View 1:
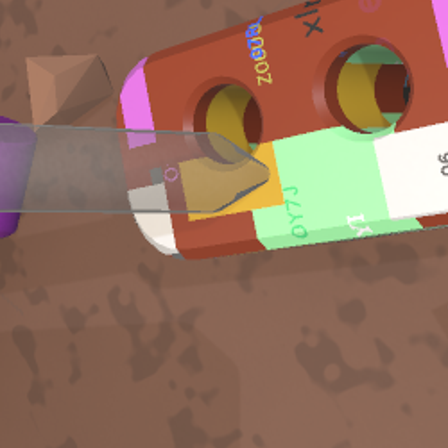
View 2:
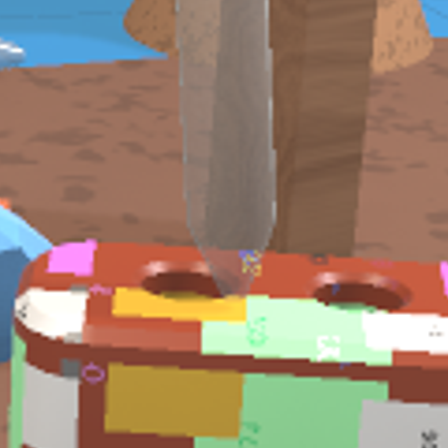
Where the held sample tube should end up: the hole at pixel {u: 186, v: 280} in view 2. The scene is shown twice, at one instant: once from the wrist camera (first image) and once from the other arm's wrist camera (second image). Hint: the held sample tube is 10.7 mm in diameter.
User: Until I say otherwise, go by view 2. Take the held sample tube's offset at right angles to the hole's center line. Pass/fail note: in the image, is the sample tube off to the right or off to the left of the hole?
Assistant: Off to the right
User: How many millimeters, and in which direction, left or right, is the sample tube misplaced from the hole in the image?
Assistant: 6.1 mm, right
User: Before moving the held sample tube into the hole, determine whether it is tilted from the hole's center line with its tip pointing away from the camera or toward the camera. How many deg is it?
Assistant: toward, 4°
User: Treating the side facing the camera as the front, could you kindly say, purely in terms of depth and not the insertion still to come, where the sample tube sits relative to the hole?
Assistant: In front of it
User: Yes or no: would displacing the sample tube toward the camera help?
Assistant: No
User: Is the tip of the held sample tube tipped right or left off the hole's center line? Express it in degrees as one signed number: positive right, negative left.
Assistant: 7
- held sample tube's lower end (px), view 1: (262, 174)
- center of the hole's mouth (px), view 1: (221, 124)
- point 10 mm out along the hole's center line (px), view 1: (175, 125)
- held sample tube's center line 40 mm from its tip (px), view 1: (21, 168)
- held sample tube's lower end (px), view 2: (234, 297)
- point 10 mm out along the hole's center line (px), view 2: (191, 204)
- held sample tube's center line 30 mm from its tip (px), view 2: (224, 53)
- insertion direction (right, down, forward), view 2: [-0.06, 0.92, 0.38]
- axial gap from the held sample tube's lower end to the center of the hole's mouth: 1.4 mm
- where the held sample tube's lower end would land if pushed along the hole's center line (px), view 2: (233, 308)
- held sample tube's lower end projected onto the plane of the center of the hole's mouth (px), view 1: (268, 173)
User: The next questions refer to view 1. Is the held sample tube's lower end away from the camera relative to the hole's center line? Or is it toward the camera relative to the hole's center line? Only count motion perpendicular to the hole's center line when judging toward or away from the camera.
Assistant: toward
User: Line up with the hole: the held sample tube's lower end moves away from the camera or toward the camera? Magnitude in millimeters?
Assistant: away, 7.1 mm
